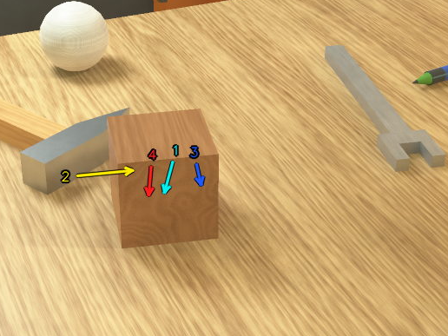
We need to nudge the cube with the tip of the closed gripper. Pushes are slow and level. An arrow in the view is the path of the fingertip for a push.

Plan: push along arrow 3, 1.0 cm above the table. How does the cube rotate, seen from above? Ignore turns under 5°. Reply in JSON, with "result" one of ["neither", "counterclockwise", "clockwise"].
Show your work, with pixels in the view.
The push goes from [196, 164] to [201, 184].
In the view, it goes mostly down.
The center of mass is at [162, 177]. Projected to the push's height, it's at [162, 205].
The push's line passes right of the center of mass.
Pushing down, right of the center of mass, turns it clockwise.
Answer: {"result": "clockwise"}
